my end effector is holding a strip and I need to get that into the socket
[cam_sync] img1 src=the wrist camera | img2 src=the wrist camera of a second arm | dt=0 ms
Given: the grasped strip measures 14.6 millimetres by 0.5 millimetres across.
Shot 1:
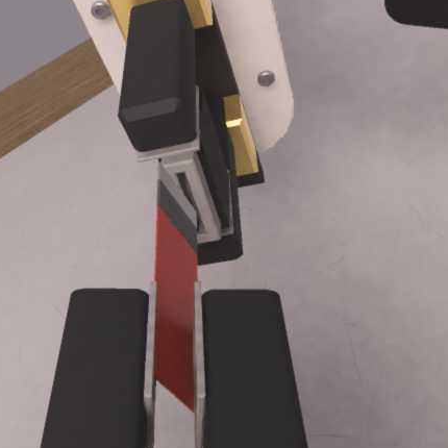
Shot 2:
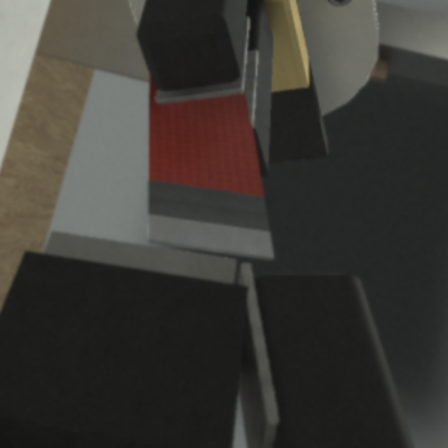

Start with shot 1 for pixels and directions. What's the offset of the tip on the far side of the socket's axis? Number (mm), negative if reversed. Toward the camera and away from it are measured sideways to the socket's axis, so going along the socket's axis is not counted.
-6.7

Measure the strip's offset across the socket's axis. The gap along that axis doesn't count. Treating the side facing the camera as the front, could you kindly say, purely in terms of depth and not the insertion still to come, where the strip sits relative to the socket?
In front of it

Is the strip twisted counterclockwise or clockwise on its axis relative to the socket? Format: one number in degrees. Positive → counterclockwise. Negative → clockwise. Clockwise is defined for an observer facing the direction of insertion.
+9

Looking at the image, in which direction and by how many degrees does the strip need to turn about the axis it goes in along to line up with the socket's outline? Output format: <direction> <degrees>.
clockwise 9

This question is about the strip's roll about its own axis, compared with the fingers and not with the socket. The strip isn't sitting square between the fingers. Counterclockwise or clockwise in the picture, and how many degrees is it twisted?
Counterclockwise, 27°

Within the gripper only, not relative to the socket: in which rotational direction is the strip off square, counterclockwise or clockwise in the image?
Counterclockwise

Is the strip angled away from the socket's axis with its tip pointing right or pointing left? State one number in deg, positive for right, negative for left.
-4

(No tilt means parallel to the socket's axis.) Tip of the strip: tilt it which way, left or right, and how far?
4° to the right

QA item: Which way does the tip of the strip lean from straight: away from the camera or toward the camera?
The tip leans 9° toward the camera.

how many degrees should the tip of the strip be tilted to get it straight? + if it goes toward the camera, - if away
-9°

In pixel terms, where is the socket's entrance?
[191, 205]

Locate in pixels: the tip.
[178, 188]

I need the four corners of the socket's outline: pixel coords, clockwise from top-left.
[175, 174], [184, 172], [206, 234], [198, 235]

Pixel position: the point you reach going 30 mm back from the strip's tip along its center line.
[177, 340]

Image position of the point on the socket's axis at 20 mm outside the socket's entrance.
[185, 282]

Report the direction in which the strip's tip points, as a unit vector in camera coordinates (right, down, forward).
[0.00, -0.68, 0.74]

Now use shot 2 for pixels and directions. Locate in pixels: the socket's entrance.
[142, 262]

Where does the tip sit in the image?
[210, 250]

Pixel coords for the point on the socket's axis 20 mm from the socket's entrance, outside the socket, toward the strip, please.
[169, 150]

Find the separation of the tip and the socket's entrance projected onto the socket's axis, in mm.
3.8 mm

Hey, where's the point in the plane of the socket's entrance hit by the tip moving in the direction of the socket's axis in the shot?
[207, 274]

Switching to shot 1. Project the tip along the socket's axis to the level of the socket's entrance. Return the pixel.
[179, 176]
